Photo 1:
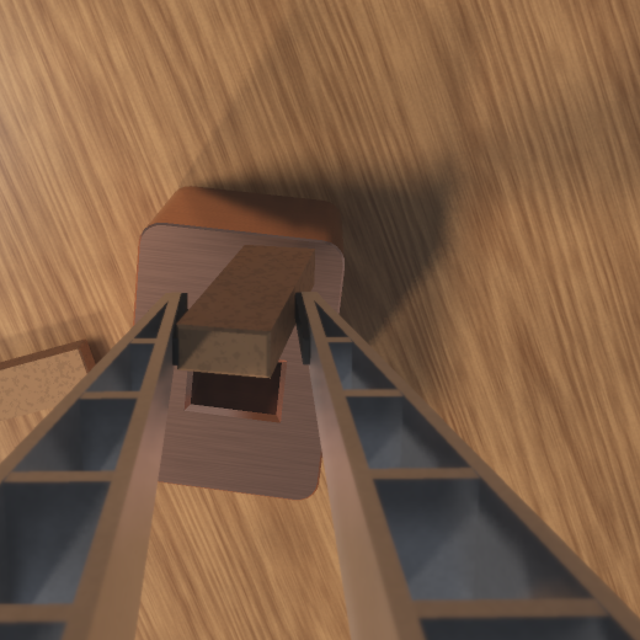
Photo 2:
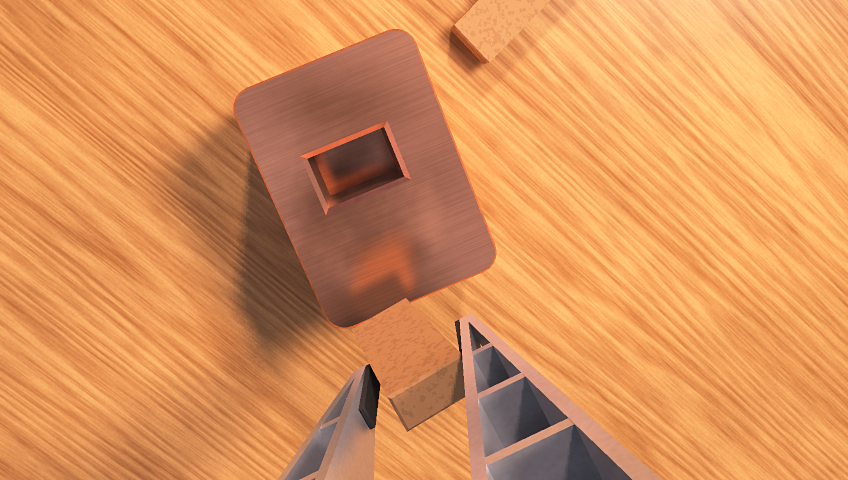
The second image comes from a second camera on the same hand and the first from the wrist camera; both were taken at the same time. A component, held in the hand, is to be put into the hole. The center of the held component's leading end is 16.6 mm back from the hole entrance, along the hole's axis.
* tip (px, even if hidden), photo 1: (279, 263)
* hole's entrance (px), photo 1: (235, 385)
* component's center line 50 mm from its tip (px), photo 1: (225, 346)
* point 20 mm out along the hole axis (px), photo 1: (225, 424)
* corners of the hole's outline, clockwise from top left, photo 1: (194, 354), (281, 364), (275, 417), (189, 406)
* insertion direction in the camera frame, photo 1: [0.09, -0.20, 0.98]
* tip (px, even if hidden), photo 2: (385, 326)
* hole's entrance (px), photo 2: (356, 168)
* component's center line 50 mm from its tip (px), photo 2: (431, 389)
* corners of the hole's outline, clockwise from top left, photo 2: (306, 159), (384, 127), (404, 177), (328, 208)
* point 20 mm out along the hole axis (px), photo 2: (357, 174)
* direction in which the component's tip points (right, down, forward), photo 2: [-0.22, -0.12, 0.97]
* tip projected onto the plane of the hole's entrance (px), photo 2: (382, 309)
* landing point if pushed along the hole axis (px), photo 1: (283, 243)

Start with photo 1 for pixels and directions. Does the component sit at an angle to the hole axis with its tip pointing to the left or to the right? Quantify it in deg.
right, 7 deg

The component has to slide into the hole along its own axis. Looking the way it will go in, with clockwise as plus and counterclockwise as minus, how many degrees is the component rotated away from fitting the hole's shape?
-5°

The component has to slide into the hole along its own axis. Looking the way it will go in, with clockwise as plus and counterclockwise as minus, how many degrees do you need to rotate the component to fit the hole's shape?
+5°

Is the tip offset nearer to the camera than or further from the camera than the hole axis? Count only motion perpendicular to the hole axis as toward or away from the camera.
nearer

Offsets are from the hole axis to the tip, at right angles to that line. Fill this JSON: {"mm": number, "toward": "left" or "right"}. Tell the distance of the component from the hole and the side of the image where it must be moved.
{"mm": 4.1, "toward": "left"}

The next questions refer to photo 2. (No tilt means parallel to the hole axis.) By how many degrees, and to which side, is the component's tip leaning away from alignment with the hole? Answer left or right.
7 degrees, left

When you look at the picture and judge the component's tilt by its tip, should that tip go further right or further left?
The tip should go further right.

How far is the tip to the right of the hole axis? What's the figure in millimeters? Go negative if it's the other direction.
6.5

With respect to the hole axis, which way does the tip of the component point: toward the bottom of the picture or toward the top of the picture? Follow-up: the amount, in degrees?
down, 3 deg

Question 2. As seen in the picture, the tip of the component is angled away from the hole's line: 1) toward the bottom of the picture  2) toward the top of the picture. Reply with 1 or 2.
1
